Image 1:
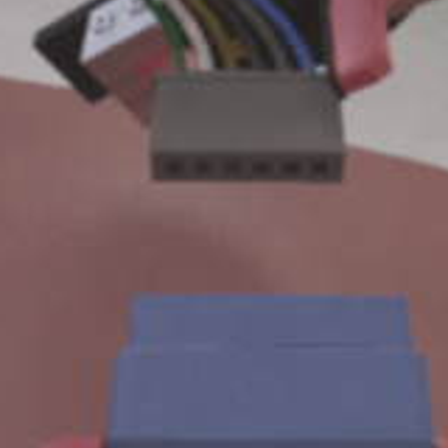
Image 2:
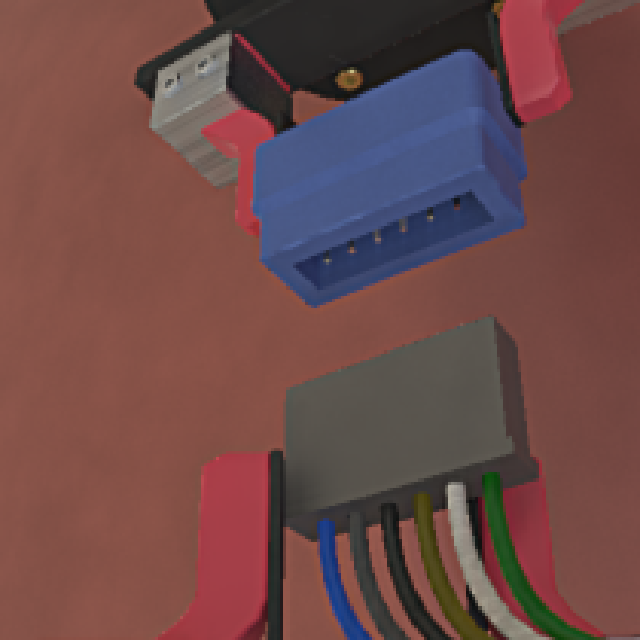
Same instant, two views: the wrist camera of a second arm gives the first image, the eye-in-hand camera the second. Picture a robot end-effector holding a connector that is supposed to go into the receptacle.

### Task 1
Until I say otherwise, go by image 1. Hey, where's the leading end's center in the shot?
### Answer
[247, 167]
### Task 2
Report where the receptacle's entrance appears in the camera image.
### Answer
[268, 324]
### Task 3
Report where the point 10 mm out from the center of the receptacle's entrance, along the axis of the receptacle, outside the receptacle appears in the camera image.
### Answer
[267, 267]
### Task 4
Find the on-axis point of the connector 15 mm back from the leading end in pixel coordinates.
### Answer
[247, 101]
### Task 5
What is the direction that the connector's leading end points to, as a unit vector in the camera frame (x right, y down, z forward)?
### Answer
[0.00, 0.86, -0.51]
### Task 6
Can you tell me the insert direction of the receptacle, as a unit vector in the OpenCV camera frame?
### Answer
[0.00, 0.86, -0.51]
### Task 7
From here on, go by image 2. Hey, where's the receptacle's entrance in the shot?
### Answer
[391, 242]
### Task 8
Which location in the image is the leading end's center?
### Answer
[398, 364]
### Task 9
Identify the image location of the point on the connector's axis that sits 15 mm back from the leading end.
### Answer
[404, 475]
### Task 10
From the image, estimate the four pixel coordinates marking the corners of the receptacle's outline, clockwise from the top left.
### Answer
[291, 265], [471, 190], [494, 220], [318, 290]
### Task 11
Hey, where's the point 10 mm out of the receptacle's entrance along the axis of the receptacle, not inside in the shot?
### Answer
[394, 299]
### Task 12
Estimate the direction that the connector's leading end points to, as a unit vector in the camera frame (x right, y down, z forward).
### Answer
[-0.01, -0.88, 0.48]
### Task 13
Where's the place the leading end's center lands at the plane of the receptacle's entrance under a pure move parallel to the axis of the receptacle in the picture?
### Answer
[389, 213]
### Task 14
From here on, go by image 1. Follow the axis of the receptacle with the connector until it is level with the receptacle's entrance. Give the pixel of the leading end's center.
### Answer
[246, 300]
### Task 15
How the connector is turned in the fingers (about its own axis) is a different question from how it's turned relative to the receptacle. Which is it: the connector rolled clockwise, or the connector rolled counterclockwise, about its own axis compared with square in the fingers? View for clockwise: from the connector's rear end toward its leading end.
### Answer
counterclockwise
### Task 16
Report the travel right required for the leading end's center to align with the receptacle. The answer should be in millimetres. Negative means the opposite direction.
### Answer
2.8
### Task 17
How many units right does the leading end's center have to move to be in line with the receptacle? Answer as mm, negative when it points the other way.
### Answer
2.8
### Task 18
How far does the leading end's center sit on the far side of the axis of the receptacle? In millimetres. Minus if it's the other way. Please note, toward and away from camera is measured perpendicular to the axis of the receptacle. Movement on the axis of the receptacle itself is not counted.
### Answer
-5.3
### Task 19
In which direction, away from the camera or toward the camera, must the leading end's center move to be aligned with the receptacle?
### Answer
away
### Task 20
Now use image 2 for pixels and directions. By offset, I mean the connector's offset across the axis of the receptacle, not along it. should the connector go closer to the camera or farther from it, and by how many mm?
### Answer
farther from the camera, 6.1 mm
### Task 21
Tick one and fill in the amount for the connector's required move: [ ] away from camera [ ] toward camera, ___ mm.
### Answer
Away from camera, 6.1 mm
